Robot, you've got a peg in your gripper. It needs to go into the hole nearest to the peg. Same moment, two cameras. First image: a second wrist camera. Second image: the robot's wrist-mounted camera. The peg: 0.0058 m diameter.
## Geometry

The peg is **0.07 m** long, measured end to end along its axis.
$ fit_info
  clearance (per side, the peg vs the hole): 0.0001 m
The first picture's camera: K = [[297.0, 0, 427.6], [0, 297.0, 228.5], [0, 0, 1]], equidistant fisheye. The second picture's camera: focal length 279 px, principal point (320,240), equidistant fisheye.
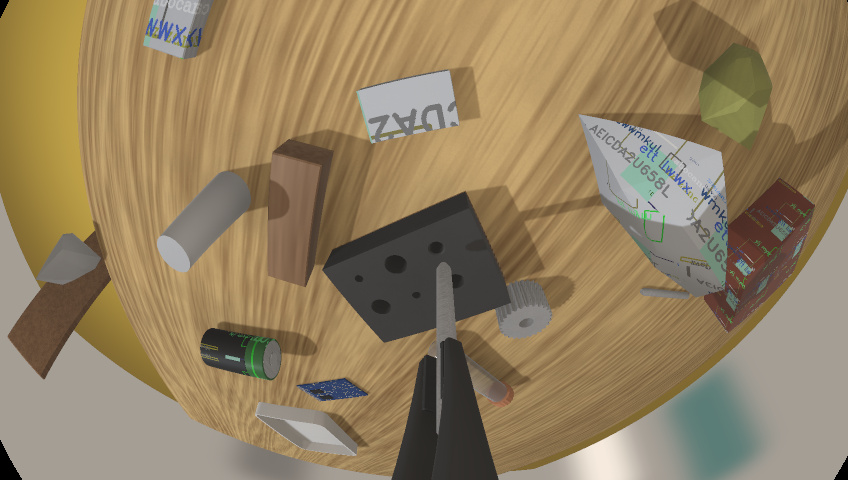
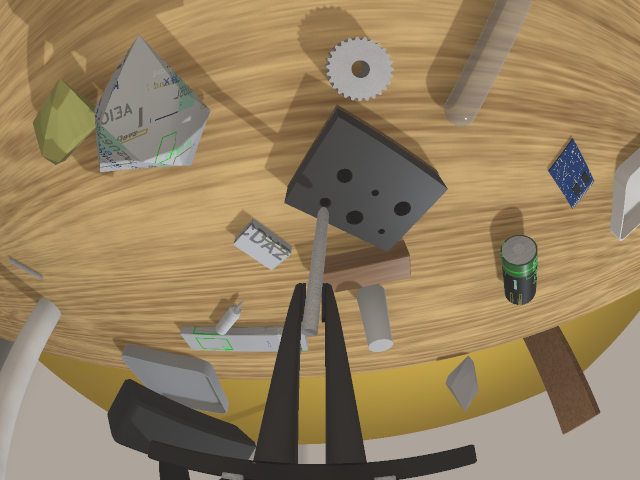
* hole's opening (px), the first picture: (436,248)
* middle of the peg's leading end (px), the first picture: (443,265)
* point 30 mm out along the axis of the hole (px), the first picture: (436,295)
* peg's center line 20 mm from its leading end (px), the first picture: (444,296)
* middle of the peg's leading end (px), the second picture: (323,209)
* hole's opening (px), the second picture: (324,202)
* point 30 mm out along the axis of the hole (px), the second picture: (324,238)
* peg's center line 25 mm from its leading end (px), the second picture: (320,243)
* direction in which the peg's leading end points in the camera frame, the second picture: [0.08, -0.69, 0.72]
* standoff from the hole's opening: 10.7 mm
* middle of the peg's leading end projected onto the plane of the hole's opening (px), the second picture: (324,198)
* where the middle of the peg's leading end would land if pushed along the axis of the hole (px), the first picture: (443,250)

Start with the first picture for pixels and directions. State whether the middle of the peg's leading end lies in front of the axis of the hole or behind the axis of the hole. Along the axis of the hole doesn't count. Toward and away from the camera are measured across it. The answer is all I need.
behind

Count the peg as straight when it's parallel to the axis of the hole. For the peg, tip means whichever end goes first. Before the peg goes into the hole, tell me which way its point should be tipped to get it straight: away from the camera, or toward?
Toward

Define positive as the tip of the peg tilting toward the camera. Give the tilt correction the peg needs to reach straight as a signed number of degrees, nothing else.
4

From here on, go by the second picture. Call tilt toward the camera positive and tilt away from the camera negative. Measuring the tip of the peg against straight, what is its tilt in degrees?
+2°
